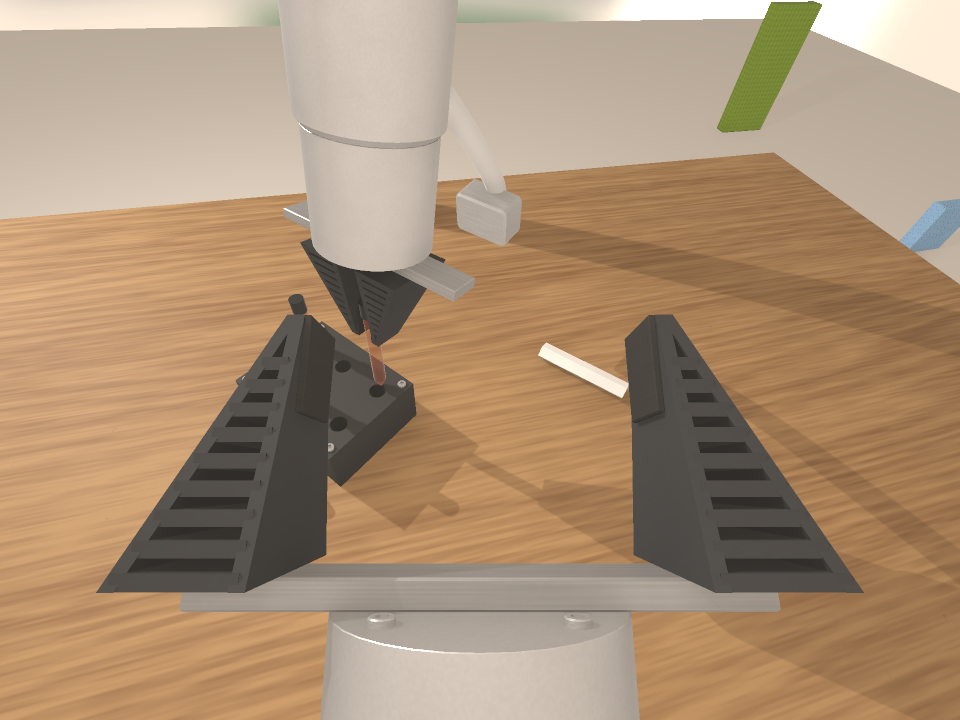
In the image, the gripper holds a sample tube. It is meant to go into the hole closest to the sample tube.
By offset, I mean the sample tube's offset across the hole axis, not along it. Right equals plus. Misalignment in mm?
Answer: 3.3 mm

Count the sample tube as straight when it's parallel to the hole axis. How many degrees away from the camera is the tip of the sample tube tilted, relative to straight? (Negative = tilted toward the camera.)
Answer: 2°

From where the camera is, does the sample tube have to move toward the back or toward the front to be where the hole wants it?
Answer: front
